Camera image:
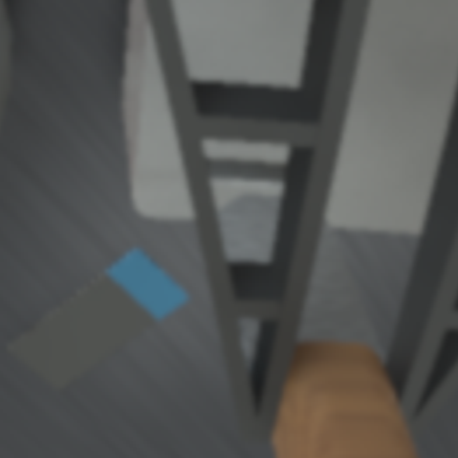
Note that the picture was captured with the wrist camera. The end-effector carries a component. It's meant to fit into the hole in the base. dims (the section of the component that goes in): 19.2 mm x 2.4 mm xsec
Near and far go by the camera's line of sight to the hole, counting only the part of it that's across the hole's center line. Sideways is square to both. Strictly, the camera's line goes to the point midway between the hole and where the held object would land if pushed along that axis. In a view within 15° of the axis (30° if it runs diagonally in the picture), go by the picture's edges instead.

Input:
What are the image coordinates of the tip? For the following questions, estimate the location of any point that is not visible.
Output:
(262, 197)
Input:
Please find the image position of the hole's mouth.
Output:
(256, 172)
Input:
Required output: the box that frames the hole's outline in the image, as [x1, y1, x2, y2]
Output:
[197, 159, 314, 186]
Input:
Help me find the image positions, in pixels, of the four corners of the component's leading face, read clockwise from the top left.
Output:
(242, 193), (283, 196), (282, 202), (241, 199)
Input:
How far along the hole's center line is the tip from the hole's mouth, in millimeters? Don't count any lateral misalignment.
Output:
10 mm
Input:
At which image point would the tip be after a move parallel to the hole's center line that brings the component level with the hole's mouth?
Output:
(253, 172)
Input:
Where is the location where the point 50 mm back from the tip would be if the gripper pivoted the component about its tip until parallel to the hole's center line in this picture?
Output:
(322, 382)
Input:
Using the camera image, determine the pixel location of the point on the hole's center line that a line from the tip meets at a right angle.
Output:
(265, 197)
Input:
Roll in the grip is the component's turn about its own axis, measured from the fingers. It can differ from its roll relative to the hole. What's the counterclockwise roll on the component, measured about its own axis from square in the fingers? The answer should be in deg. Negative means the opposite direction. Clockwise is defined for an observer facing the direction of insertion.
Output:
0
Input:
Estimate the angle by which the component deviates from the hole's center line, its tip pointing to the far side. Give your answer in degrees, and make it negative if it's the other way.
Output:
0
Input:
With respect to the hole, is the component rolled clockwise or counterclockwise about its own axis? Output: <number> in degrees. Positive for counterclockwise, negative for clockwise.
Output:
0
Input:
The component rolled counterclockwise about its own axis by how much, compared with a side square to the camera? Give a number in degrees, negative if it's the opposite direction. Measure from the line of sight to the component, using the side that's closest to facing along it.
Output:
-25
